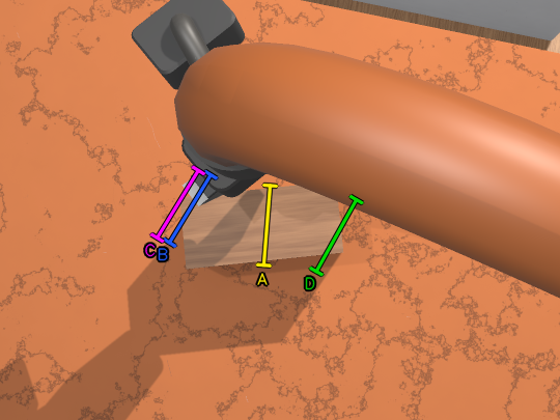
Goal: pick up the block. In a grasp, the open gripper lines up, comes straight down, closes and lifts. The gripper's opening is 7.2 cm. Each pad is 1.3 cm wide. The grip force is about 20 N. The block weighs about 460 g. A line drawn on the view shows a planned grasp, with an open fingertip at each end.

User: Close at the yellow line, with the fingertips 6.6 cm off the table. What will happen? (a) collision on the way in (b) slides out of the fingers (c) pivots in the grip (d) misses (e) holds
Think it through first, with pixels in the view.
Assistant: Open fingertips: (263, 265) and (270, 185)
Way in: clear.
The fingers overlap it by 2.4 cm from their tips.
Width at the pads: 6.5 cm
Once gripped, the pads press on it about 10° from head-on.
Weight: about 460 g
Center of mass: (266, 227), 0.3 cm horizontally from the middle of where it's gripped
The pads can hold that.
Answer: e
